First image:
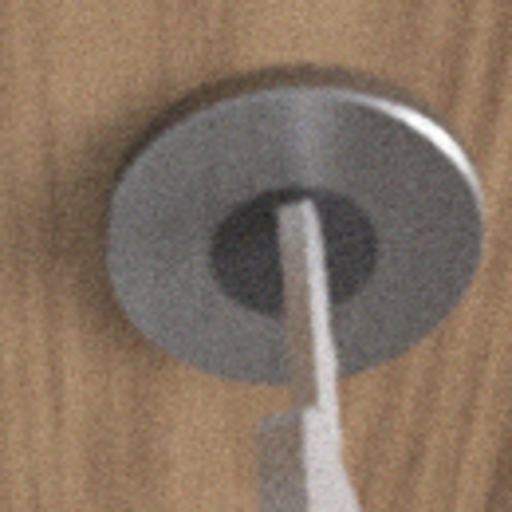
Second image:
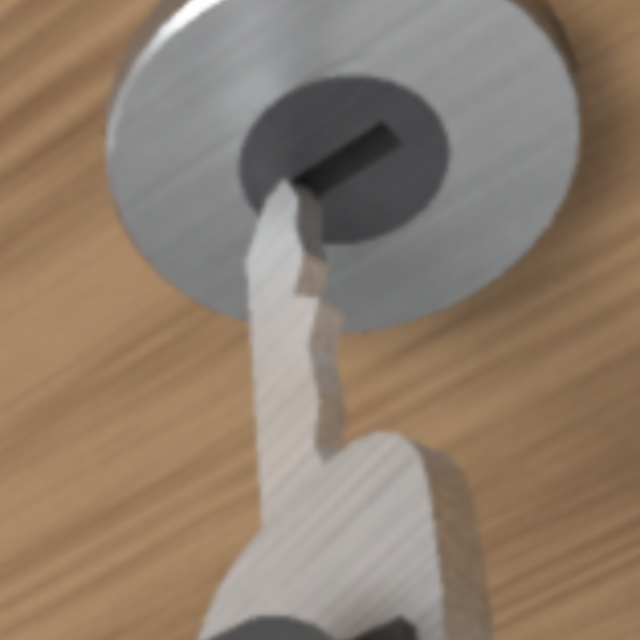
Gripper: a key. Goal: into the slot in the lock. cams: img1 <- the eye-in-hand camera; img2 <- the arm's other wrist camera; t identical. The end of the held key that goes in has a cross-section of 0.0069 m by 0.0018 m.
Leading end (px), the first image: [301, 213]
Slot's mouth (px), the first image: [293, 254]
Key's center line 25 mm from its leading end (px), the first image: [321, 465]
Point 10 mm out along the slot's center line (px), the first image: [300, 346]
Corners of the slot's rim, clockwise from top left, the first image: [281, 216], [312, 216], [305, 290], [276, 290]
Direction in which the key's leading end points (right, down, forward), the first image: [0.00, -0.79, 0.61]
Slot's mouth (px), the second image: [343, 163]
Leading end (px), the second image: [287, 195]
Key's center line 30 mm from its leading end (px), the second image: [317, 568]
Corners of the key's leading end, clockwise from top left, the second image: [284, 178], [309, 190], [290, 212], [266, 201]
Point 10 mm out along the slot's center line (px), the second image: [355, 274]
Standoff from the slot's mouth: 0 mm
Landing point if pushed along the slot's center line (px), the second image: [287, 194]
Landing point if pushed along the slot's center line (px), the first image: [301, 212]

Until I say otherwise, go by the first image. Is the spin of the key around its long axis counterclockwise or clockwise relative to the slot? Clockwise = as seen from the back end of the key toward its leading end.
Counterclockwise

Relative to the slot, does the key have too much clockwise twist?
No.

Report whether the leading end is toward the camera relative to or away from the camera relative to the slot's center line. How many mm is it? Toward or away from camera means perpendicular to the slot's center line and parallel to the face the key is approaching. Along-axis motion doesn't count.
Toward, 4 mm

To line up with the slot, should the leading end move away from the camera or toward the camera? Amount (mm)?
Away, 4 mm

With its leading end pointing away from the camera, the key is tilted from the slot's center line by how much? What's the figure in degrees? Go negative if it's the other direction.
0

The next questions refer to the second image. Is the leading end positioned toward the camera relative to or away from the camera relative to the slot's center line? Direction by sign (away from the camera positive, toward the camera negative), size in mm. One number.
2

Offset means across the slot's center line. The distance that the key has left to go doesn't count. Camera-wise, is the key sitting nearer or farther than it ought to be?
farther
